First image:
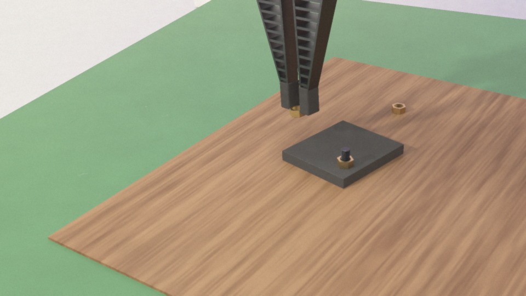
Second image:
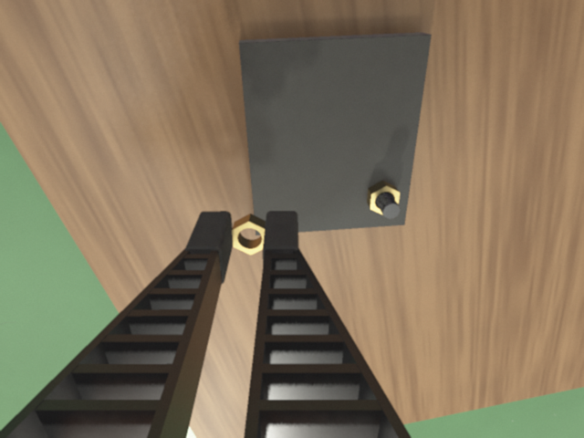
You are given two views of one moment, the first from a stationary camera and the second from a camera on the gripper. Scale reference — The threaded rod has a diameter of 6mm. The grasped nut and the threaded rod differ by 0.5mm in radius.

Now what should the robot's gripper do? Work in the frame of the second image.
Swing the grasped nut's back end 4° right and 2° away from the camera, pivoting on its leading end. Shift the grasped nut 43 mm right and 14 mm away from the camera. Then guide it straight on.
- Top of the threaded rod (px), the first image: [345, 148]
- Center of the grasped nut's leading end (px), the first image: [297, 115]
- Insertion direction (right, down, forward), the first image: [0.03, 0.88, 0.48]
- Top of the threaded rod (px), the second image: [391, 211]
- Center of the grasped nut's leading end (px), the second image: [251, 229]
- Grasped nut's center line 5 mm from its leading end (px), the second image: [249, 238]
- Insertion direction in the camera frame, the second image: [-0.08, -0.51, 0.86]
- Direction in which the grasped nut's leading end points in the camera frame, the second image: [0.00, -0.49, 0.87]
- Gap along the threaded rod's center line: 9 mm
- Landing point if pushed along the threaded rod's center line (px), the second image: [251, 214]
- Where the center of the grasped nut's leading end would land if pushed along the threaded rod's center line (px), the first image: [297, 126]
